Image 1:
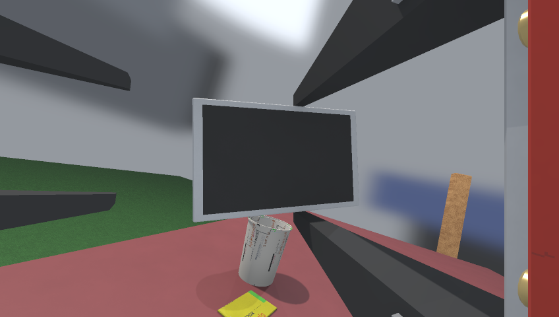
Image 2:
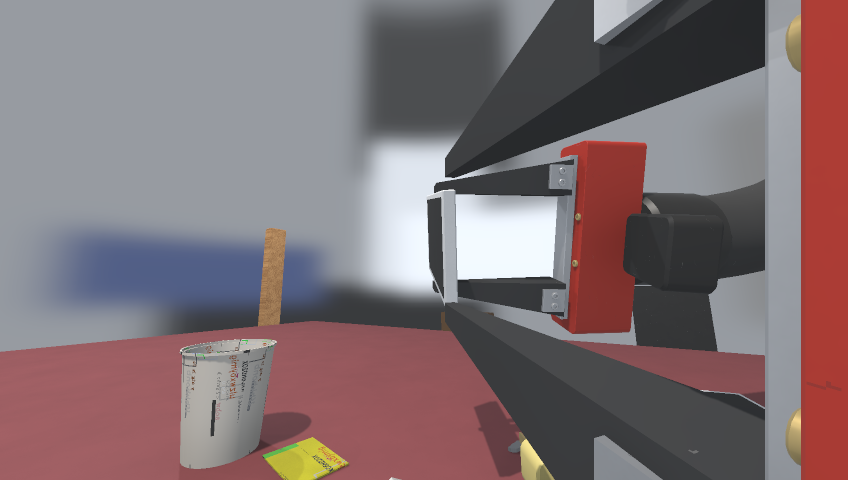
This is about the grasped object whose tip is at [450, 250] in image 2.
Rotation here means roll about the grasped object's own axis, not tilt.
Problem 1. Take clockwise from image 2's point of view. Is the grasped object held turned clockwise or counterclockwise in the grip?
Counterclockwise

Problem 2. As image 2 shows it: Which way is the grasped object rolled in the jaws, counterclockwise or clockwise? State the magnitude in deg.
Counterclockwise, 3°
